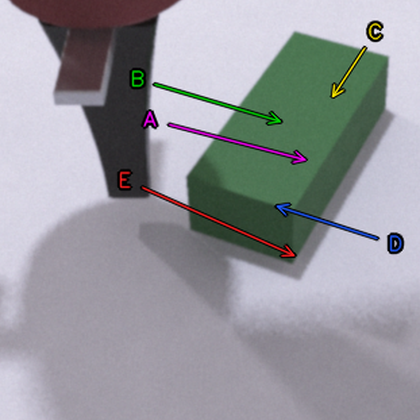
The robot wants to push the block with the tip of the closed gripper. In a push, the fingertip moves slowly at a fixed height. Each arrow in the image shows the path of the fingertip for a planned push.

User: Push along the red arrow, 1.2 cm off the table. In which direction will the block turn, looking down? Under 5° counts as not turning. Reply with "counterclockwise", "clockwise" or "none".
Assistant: counterclockwise
